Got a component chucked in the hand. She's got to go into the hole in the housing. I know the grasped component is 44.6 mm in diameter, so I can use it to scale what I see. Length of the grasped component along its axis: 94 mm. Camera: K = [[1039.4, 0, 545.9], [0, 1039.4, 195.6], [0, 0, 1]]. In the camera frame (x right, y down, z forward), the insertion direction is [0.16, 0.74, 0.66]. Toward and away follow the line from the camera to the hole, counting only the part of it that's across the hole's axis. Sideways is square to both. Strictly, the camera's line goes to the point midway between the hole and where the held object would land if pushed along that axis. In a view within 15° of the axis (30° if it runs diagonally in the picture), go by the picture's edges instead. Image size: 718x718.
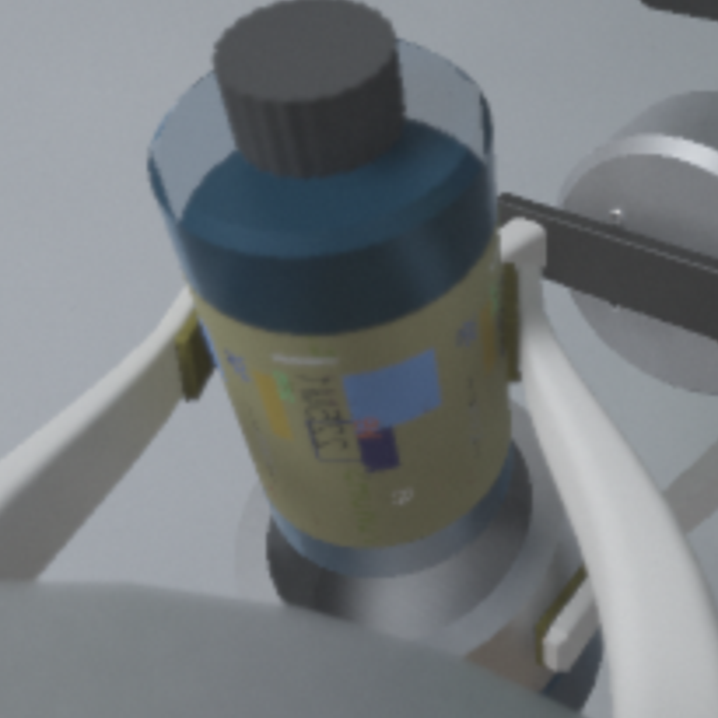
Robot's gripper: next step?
Tilt the component's tail end 7° to the left and 5° further from the camera, pivoting on its leading end. Then push it straight in.
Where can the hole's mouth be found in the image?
[398, 511]
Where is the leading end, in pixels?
[392, 468]
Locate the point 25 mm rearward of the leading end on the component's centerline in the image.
[375, 386]
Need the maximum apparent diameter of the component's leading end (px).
225
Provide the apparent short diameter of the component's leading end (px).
188
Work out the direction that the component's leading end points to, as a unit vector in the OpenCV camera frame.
[0.01, 0.73, 0.69]
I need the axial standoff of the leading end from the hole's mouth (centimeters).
1.0
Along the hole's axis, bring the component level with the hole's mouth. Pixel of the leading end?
[405, 498]
